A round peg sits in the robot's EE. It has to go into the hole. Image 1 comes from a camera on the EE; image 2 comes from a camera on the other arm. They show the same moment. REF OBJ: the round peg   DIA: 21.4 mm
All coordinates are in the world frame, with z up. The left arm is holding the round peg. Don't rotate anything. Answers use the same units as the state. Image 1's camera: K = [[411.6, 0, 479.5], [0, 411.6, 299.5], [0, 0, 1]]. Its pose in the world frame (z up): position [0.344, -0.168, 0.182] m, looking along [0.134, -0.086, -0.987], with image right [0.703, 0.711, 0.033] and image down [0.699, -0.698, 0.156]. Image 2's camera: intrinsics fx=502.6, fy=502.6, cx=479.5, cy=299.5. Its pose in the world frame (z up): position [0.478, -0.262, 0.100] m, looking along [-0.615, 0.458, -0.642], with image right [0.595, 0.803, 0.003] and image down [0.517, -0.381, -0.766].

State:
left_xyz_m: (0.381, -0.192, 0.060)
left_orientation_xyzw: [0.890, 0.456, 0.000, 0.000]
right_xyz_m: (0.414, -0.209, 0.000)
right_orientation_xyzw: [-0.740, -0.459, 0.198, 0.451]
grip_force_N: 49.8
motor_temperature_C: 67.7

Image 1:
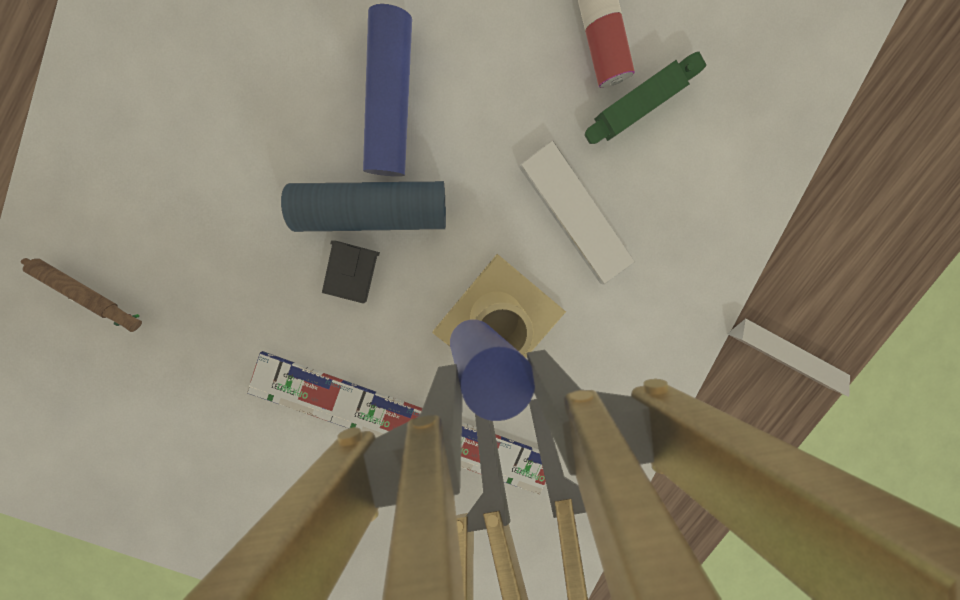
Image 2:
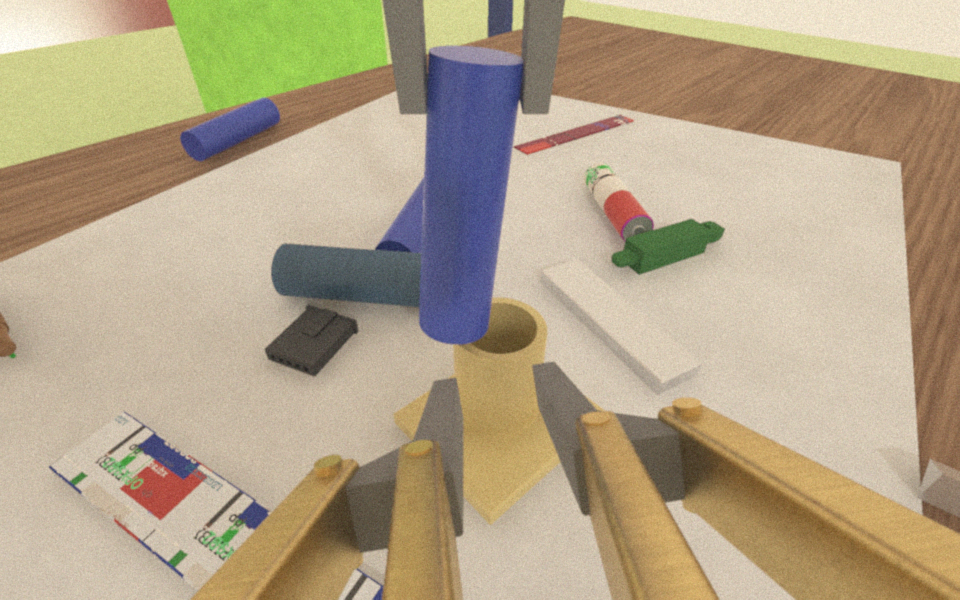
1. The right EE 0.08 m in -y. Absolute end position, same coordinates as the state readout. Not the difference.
(0.414, -0.289, 0.000)
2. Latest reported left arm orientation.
[0.890, 0.456, 0.000, 0.000]
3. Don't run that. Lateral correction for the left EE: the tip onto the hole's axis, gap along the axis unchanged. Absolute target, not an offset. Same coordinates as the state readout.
(0.389, -0.180, 0.060)
